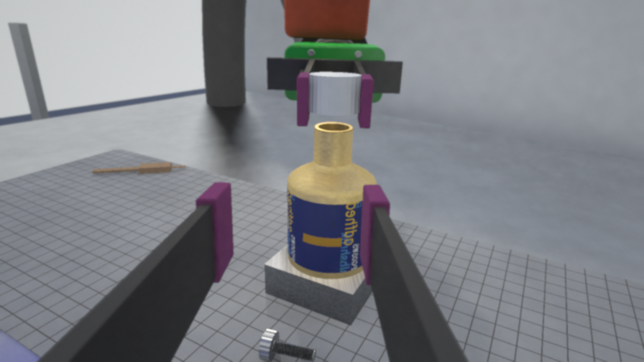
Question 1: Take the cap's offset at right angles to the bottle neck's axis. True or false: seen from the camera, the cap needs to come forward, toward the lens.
False
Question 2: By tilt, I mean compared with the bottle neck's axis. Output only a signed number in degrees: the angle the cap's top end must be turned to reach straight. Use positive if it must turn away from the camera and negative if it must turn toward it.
-3
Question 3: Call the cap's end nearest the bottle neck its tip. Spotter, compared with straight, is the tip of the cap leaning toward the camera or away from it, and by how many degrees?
Toward the camera, 3°
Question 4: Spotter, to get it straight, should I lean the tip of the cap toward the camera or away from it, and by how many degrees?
Away from the camera, 3°
